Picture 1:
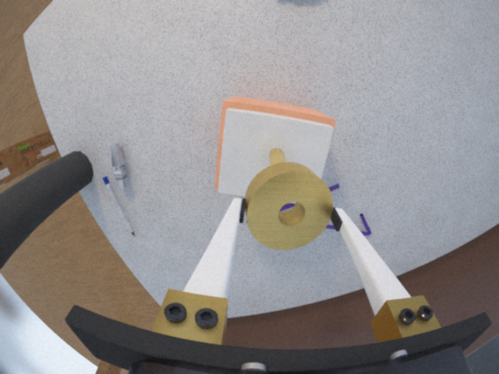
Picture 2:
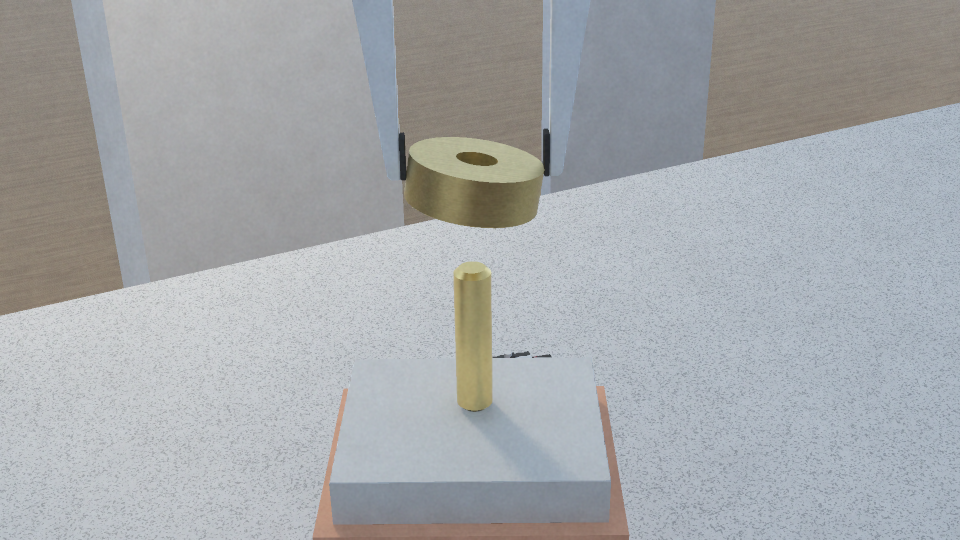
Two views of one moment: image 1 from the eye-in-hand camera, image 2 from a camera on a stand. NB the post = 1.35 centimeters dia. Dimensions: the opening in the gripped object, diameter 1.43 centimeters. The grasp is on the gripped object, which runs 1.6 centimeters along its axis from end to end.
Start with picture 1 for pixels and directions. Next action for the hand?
Swing the gripped object's rear end 9.4 deg left, pivoting on its leading end. Shift the gripped object 0.6 mm right and 1.6 mm towards the camera. Then slide it straight on.
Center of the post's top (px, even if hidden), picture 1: x=281, y=180
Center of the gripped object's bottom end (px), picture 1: x=284, y=200
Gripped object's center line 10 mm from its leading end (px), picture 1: x=288, y=208
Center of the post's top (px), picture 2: x=472, y=267
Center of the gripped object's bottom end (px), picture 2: x=470, y=202
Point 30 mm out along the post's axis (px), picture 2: x=470, y=189
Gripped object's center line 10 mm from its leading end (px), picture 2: x=474, y=175
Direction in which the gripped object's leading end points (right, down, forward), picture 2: [-0.14, 0.91, 0.40]
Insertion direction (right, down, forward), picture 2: [0.01, 0.89, 0.46]
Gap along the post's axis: 25.7 mm
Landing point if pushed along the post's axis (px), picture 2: x=472, y=269
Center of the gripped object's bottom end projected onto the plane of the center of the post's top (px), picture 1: x=281, y=182
